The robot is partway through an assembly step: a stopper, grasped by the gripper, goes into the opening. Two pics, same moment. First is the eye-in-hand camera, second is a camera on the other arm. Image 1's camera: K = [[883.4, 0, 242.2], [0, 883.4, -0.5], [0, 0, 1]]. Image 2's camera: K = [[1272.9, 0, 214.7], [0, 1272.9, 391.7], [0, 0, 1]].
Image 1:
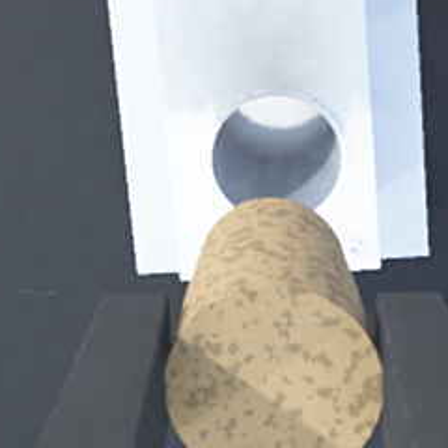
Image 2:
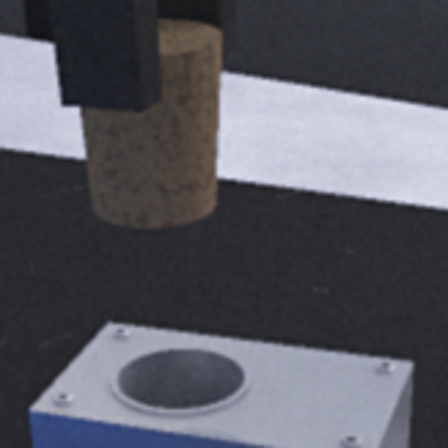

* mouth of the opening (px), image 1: (276, 160)
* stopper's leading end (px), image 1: (271, 267)
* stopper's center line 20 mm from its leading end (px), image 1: (272, 328)
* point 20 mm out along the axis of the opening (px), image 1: (277, 195)
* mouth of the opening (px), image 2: (180, 377)
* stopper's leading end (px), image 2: (154, 205)
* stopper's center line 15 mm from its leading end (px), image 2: (151, 135)
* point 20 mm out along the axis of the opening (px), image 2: (177, 296)
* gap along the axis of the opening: 40 mm
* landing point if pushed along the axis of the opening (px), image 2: (162, 371)
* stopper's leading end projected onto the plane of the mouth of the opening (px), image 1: (270, 182)

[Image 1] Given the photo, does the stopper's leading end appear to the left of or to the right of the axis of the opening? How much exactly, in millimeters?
left, 1 mm

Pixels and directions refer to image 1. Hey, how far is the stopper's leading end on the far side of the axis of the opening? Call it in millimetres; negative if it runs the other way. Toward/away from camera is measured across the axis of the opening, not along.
5

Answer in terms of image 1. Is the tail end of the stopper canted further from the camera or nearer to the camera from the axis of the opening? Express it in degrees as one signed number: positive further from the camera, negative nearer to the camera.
0
